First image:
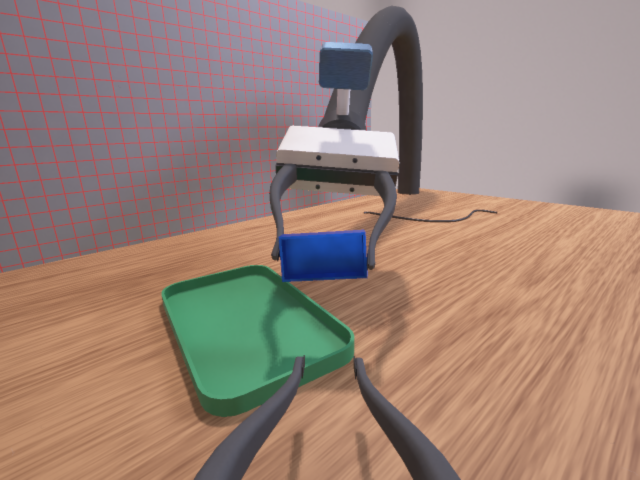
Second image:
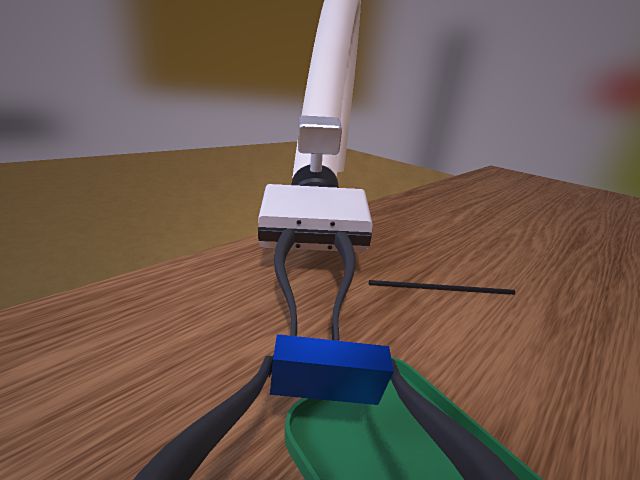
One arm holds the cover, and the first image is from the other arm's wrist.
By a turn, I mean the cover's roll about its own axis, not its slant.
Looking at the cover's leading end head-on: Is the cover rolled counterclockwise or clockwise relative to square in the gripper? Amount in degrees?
counterclockwise, 8.5°

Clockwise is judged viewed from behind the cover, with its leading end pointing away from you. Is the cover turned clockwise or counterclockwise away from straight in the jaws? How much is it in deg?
clockwise, 8.5°

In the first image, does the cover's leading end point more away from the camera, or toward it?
toward

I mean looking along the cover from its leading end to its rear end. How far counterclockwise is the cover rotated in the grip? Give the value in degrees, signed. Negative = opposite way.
+8.5

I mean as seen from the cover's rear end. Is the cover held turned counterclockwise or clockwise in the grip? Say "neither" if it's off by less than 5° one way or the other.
clockwise
